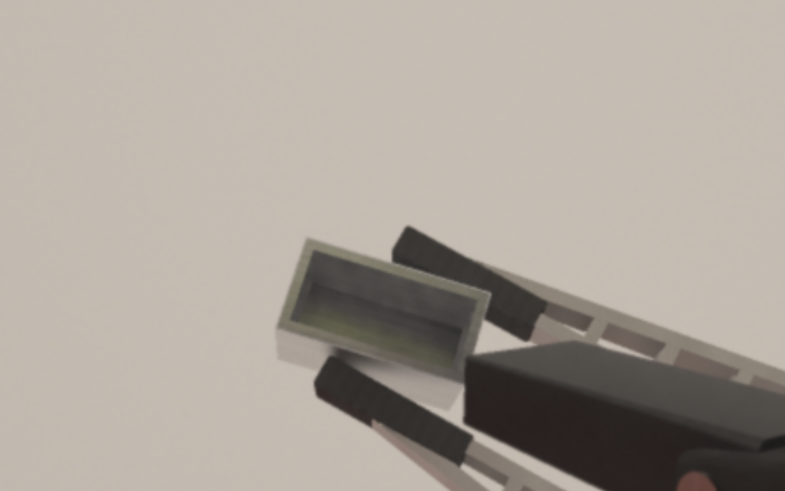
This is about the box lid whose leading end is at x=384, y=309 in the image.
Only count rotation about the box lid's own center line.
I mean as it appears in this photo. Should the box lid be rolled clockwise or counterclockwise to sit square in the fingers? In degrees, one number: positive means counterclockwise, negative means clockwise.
-13

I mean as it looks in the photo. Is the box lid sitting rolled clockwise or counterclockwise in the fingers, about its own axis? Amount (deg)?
Counterclockwise, 13°

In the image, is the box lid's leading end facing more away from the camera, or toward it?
Toward
